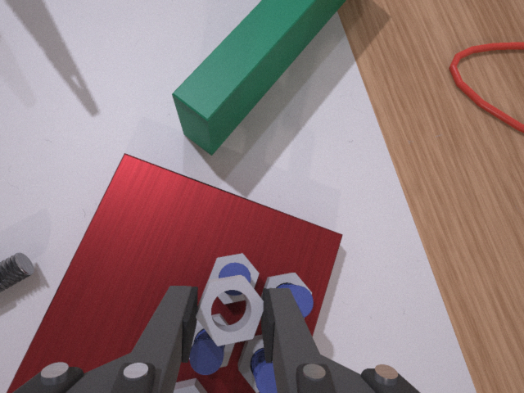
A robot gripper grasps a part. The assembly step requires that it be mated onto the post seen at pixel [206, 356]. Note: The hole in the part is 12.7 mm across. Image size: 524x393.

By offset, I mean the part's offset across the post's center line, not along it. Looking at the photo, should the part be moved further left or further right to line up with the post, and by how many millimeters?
Further left, 6.8 mm
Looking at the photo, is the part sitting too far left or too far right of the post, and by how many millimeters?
Too far right, 6.8 mm
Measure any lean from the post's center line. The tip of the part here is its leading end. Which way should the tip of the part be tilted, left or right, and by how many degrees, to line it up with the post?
Right, 6 degrees
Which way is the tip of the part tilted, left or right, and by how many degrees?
Left, 6 degrees
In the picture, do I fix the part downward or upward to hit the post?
Fix it downward in the picture.
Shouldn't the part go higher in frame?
No
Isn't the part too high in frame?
Yes
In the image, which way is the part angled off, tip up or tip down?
Tip up
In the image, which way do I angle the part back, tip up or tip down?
Tip down
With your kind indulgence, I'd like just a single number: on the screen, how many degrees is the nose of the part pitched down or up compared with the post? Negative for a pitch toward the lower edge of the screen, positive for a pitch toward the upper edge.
+3°
